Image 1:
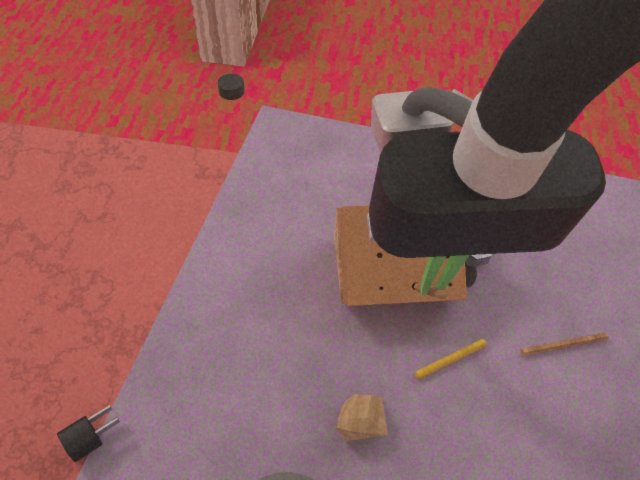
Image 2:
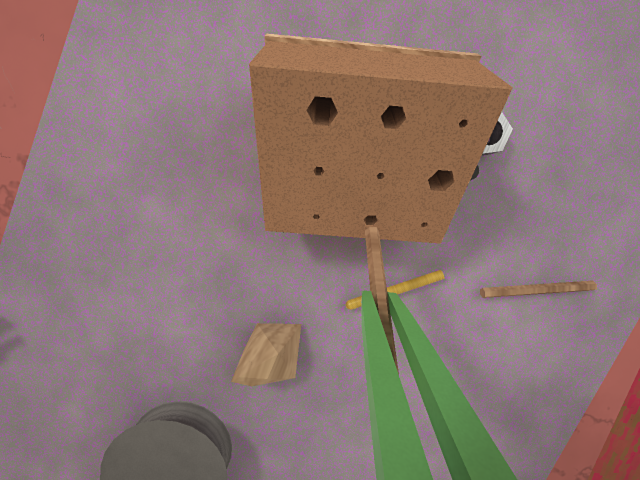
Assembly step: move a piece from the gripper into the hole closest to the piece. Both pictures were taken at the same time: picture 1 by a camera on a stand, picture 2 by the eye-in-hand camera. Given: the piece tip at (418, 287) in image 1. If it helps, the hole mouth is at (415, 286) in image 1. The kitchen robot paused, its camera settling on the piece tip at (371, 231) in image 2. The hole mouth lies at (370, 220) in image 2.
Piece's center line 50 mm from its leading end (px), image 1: (432, 291)
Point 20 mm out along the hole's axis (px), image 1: (421, 287)
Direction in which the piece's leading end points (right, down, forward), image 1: [-0.06, 0.01, 1.00]
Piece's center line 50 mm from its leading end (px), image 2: (381, 313)
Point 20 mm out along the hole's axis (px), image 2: (373, 246)
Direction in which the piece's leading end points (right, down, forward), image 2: [0.03, -0.69, 0.72]
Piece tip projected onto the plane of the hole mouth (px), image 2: (370, 221)
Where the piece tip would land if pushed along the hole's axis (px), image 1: (415, 286)
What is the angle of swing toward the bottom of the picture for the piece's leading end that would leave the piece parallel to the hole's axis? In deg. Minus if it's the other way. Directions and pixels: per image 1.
0
